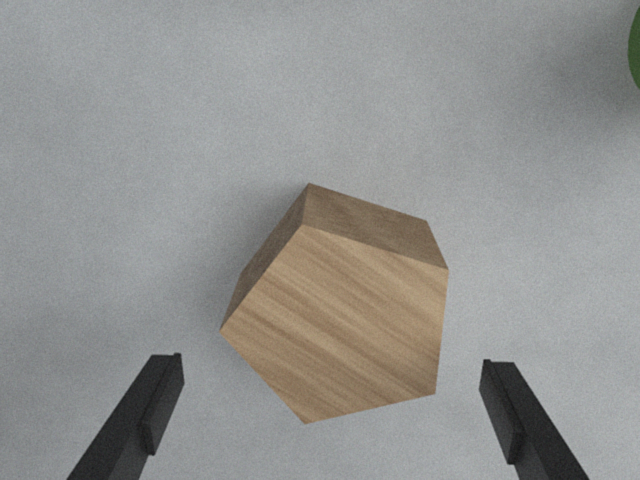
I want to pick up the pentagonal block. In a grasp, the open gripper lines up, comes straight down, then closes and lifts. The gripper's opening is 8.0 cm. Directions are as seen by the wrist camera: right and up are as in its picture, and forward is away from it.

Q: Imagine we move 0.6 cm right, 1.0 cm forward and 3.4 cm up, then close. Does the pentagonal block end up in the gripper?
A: Yes.
